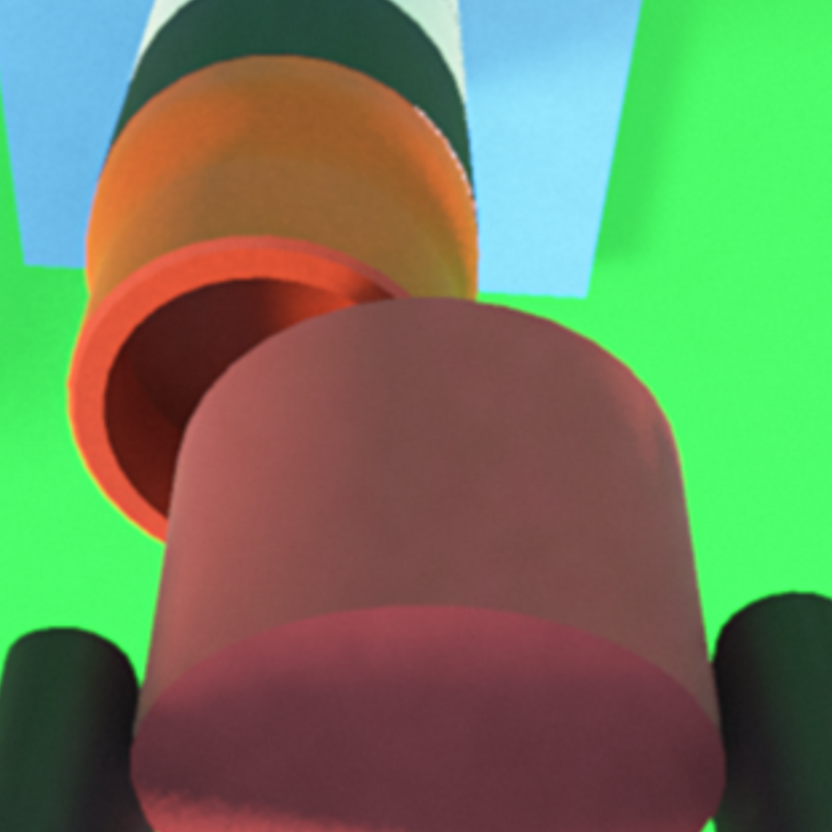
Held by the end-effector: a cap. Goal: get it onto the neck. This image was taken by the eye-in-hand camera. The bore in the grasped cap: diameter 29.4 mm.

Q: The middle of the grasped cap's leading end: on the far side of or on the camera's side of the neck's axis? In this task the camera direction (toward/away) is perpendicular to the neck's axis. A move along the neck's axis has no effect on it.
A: Far side
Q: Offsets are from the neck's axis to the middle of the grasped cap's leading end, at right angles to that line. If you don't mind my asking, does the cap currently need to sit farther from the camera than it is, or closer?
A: closer
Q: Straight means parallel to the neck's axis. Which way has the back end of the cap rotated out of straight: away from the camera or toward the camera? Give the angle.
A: Away from the camera, 8°
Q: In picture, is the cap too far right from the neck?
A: Yes
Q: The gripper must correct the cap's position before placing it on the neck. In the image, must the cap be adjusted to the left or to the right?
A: To the left
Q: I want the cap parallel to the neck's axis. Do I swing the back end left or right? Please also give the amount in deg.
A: Right, 1°
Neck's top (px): (267, 427)
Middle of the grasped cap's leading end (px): (427, 501)
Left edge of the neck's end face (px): (75, 419)
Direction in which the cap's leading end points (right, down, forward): [0.03, -0.81, 0.59]
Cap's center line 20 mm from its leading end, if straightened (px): (434, 711)
